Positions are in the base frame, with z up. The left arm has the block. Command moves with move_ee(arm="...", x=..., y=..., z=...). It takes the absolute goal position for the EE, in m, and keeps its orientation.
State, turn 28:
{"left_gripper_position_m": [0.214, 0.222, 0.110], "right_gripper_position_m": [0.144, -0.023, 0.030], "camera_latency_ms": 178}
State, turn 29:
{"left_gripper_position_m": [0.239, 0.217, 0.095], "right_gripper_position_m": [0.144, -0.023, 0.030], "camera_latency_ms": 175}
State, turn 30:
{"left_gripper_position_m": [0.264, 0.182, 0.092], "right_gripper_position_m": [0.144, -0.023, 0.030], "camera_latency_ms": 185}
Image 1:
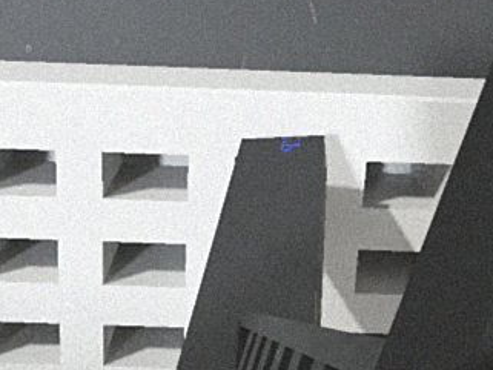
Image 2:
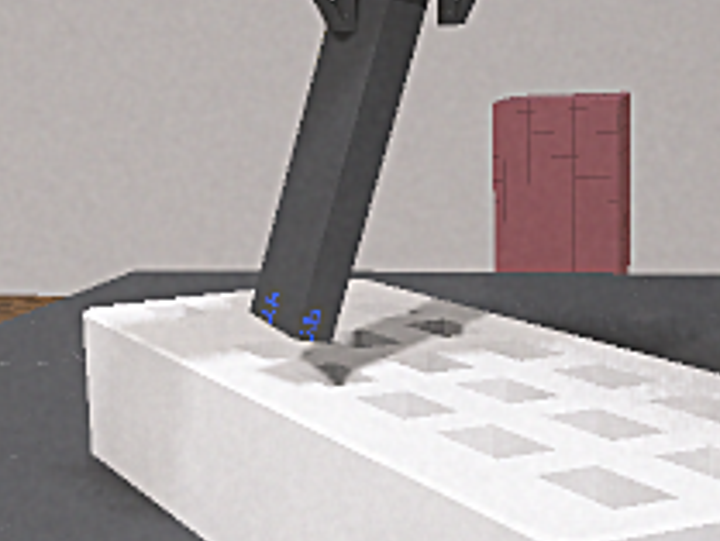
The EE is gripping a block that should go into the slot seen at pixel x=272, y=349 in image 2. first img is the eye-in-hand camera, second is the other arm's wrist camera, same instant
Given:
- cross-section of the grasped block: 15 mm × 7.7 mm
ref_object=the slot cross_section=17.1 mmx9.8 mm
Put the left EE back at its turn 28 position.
move_ee(arm="left", x=0.214, y=0.222, z=0.110)
